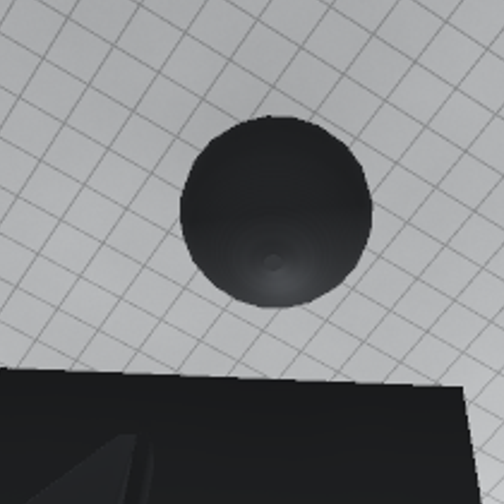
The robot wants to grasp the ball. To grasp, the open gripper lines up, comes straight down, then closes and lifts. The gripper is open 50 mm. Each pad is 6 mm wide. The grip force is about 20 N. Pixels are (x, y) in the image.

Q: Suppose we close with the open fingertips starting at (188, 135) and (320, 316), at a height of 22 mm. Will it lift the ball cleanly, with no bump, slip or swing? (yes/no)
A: yes
